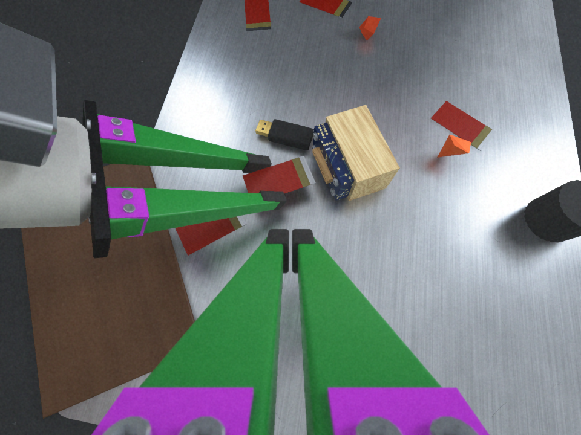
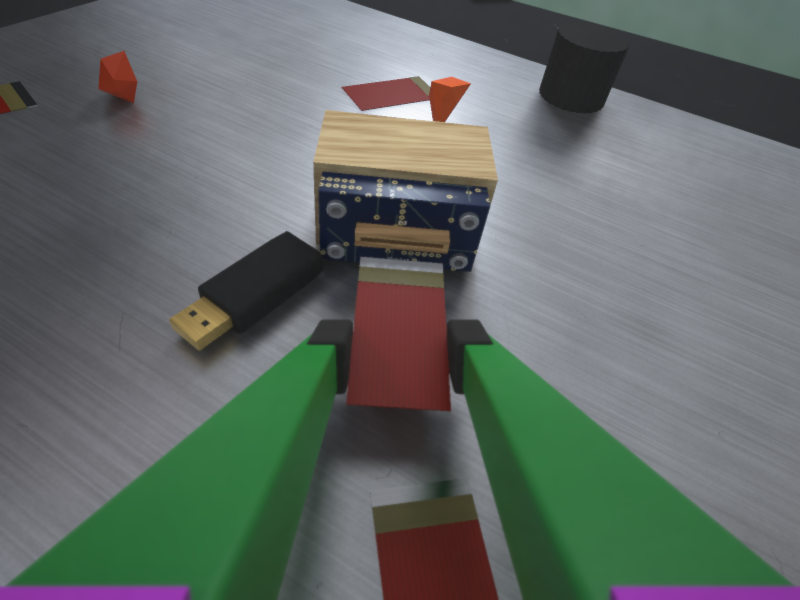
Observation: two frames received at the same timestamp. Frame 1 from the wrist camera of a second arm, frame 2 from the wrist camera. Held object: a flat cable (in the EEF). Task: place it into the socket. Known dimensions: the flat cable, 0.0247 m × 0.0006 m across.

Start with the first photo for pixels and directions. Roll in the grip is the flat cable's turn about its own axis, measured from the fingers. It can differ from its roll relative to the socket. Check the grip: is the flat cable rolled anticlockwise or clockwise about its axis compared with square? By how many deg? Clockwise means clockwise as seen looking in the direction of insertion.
5.8° clockwise

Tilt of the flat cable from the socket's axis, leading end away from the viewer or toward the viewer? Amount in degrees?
0.0°

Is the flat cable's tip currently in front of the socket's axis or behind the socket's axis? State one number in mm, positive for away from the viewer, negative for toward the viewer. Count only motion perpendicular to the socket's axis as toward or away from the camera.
0.0

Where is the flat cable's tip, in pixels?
[309, 169]

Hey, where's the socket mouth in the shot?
[319, 166]

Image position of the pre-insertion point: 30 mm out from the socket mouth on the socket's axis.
[281, 178]

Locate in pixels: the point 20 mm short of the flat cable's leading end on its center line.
[284, 177]

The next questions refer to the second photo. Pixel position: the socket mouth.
[402, 243]

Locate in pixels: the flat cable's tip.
[401, 260]

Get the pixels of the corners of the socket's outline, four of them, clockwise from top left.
[360, 237], [443, 245], [442, 249], [360, 241]

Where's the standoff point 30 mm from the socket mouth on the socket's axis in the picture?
[400, 318]

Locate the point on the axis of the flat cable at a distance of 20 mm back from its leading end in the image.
[400, 311]

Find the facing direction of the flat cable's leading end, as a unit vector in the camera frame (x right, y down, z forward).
[0.02, -0.75, 0.66]

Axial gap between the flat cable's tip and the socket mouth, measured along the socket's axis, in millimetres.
7.8 mm

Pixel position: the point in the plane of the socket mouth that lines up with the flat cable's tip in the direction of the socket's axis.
[402, 243]

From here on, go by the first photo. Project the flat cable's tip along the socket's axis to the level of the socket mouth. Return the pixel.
[319, 166]
